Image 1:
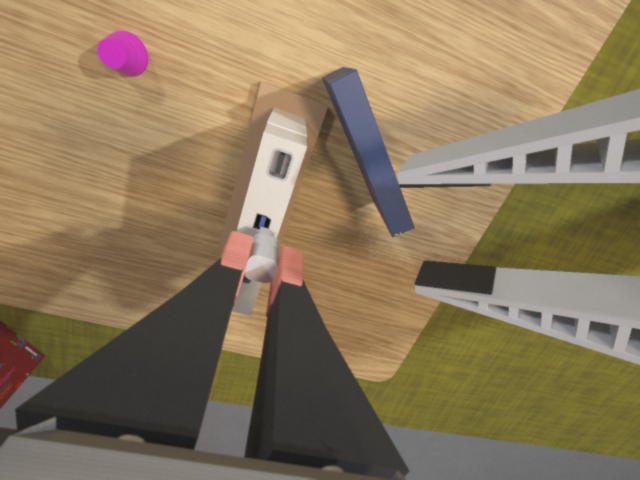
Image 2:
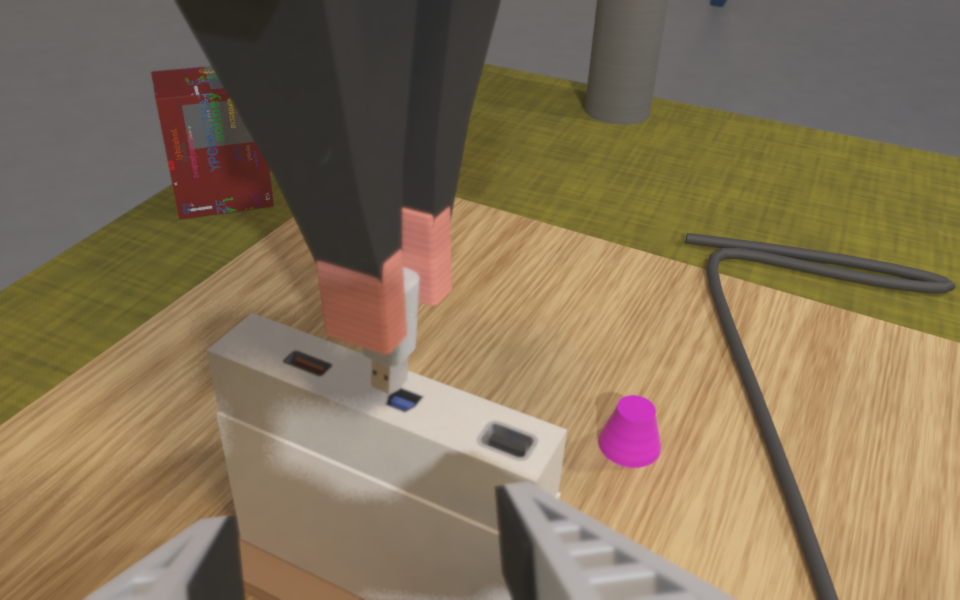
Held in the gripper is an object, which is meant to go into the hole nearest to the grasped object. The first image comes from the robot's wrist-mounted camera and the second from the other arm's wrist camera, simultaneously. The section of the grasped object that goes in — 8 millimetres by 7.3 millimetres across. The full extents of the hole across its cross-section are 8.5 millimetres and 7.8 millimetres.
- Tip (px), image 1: [265, 235]
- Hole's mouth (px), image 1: [262, 222]
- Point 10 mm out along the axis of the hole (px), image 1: [260, 231]
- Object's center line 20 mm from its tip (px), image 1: [263, 253]
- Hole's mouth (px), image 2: [402, 400]
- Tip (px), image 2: [387, 382]
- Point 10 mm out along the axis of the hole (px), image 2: [402, 372]
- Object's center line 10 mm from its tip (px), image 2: [388, 355]
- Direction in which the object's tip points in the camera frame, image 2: [-0.09, 0.78, 0.62]
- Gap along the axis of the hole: 7.5 mm
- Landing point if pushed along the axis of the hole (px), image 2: [388, 403]
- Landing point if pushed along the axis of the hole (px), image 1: [266, 229]
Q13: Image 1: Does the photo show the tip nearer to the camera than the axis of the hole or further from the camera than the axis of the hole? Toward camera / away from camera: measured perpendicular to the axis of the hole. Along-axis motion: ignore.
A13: Further
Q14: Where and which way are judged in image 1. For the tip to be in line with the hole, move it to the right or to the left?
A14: Left
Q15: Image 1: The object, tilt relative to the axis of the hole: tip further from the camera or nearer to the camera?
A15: Further
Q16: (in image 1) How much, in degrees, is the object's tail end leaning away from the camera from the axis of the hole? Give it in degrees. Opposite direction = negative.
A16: -4
